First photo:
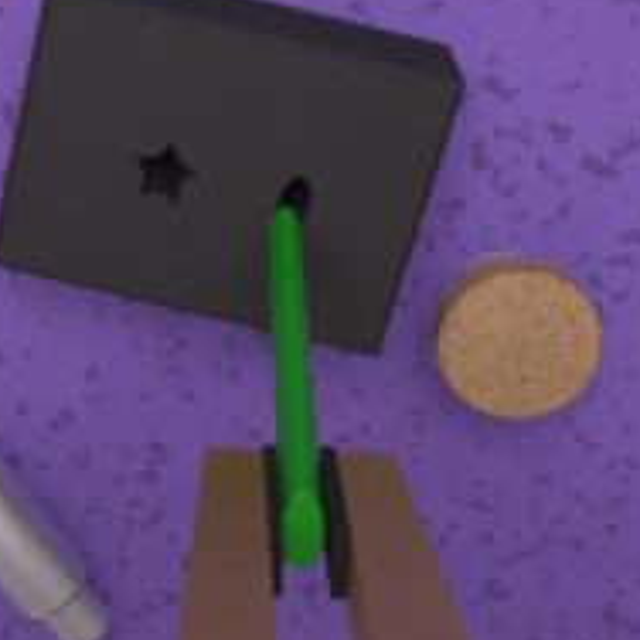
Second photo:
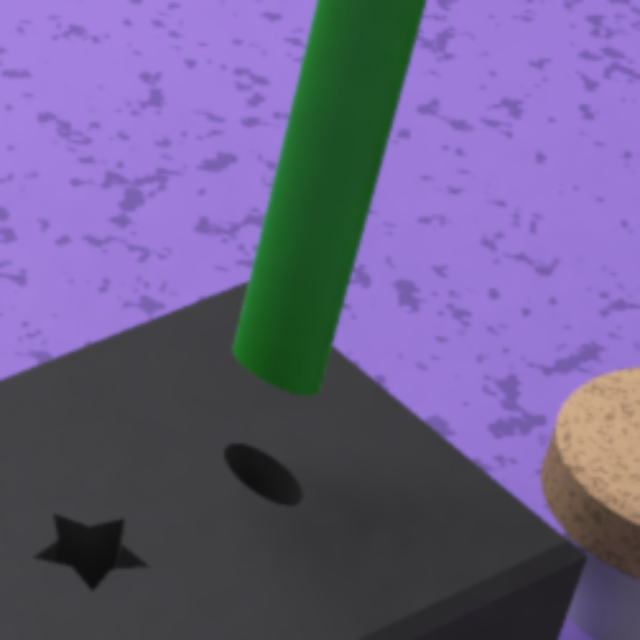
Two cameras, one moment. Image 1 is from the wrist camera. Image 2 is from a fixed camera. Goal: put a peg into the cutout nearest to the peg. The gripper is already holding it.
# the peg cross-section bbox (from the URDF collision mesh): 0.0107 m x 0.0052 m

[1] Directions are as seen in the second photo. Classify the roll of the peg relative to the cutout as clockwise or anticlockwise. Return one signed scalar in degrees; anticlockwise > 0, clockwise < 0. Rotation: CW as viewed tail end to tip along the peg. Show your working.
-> Across its tip, its midline runs from (235, 346) to (316, 394)
Matched to the cutout, that would run from (243, 342) to (308, 399)
So it's rolled about 13° anticlockwise
Final answer: 13
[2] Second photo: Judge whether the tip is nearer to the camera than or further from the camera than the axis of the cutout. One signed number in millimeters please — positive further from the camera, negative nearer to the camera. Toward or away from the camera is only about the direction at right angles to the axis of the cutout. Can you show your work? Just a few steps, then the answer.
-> The second photo: tip at (275, 370), cutout at (263, 474)
The first photo: tip at (284, 236), cutout at (293, 205)
Let g be the gap along the axis, d the offset away from the second photo's camera, and s the offset to the right in the second photo
s ≈ -1.2 mm
In the second photo it looks 10.9 mm out along the axis: 0.76 g + 0.65 d = 10.9
In the first photo it looks -1.9 mm across the axis (right is positive): 0.92 d + 0.38 s = -1.9
Solving: g = 15.7 mm, d = -1.6 mm
Final answer: -1.6
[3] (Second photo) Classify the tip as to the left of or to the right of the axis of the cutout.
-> left
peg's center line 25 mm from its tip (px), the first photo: (288, 300)
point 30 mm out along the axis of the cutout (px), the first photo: (298, 272)
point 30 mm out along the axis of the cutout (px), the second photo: (315, 254)
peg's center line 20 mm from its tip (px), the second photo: (315, 217)
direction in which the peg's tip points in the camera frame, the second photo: [-0.03, 0.72, 0.69]
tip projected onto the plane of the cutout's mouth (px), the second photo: (249, 480)
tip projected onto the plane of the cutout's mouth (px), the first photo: (282, 203)
